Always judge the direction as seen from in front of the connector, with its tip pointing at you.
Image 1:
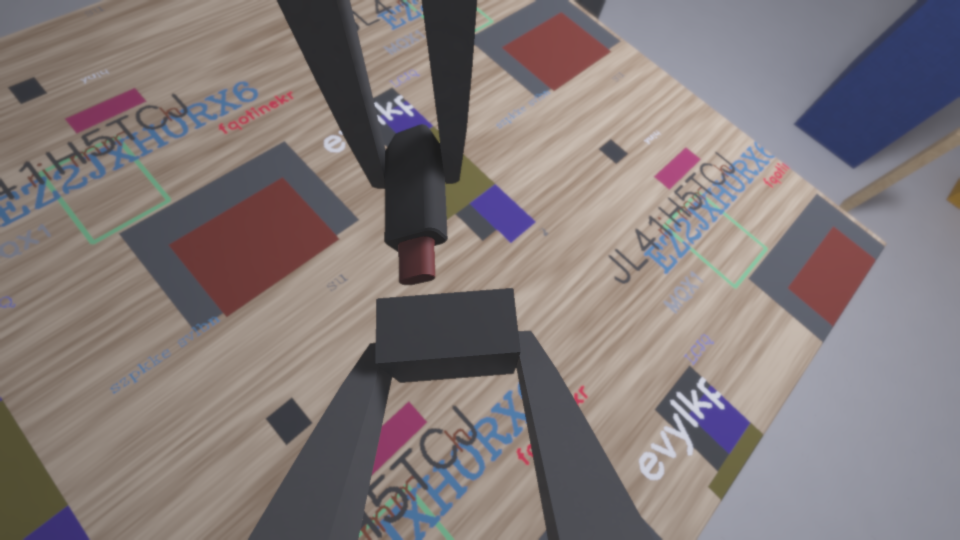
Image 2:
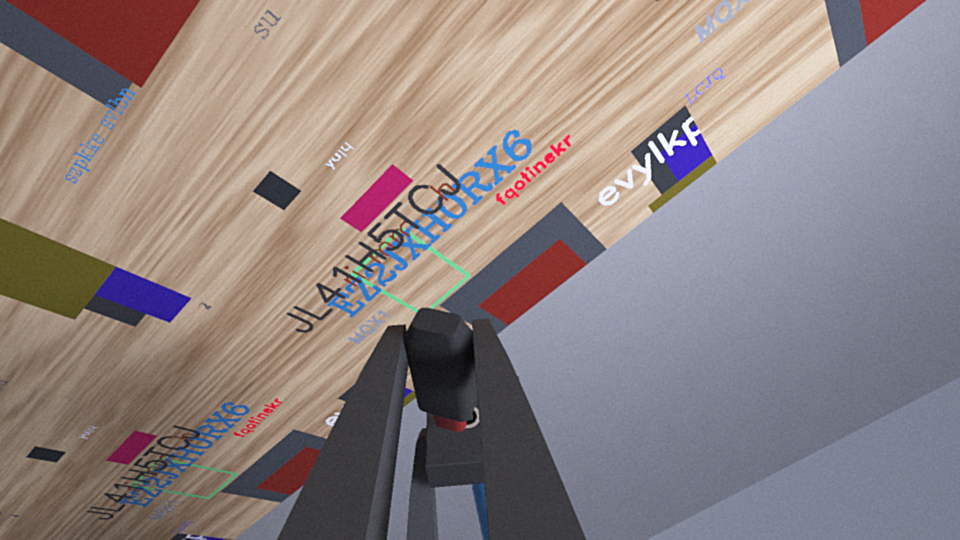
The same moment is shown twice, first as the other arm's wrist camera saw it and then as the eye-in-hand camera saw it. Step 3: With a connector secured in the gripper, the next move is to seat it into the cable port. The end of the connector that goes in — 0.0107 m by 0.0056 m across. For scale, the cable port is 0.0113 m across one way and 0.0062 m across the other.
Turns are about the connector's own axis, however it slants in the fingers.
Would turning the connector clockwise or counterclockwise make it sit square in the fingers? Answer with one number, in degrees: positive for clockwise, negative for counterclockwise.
21.7
